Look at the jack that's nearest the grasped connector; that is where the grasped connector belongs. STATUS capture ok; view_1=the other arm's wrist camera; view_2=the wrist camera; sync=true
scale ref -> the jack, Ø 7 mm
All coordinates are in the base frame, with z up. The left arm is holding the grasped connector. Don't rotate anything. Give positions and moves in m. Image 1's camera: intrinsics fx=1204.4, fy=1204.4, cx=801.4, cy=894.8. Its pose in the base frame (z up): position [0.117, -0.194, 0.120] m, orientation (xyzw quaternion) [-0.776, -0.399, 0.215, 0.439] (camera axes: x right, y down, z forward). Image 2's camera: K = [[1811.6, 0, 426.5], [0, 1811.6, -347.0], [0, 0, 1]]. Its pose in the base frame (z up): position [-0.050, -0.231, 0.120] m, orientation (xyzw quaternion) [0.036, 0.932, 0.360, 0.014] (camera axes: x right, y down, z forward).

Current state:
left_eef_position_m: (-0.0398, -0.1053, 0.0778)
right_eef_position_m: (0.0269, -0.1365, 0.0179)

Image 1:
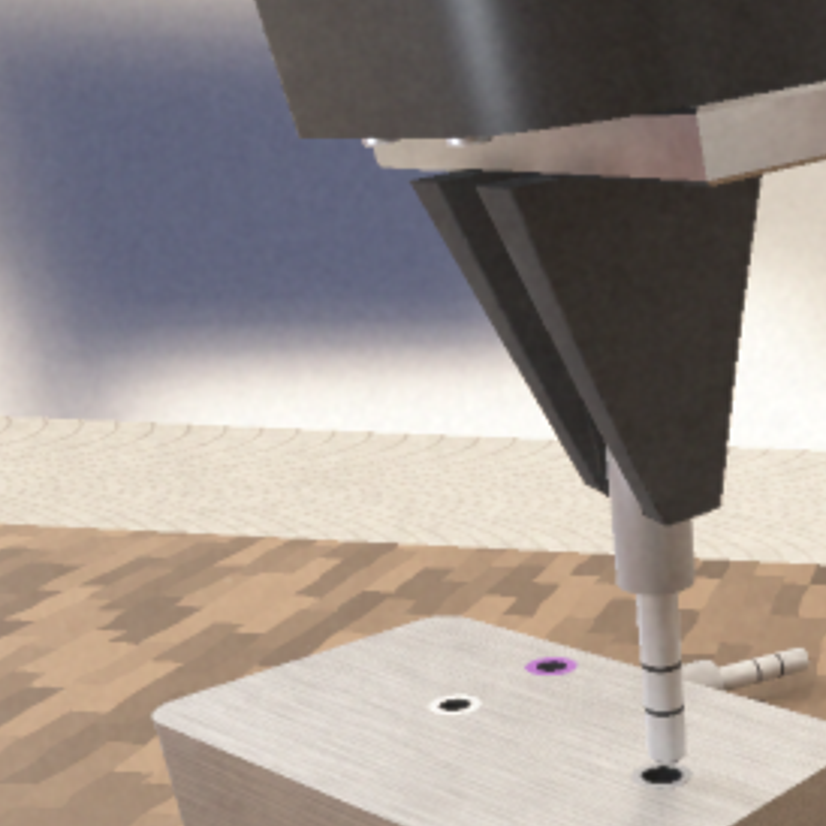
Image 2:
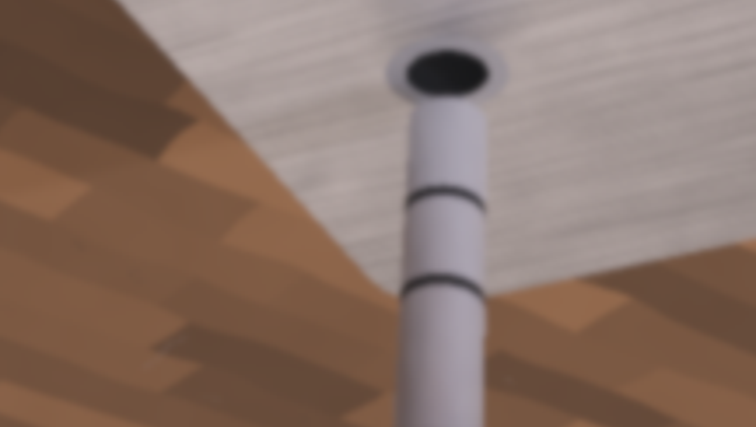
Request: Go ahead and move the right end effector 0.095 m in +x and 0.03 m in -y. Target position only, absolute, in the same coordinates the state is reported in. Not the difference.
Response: (0.1219, -0.1665, 0.0179)
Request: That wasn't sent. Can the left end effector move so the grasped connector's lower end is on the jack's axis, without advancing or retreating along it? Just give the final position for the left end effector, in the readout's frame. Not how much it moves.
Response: (-0.0399, -0.1065, 0.0778)
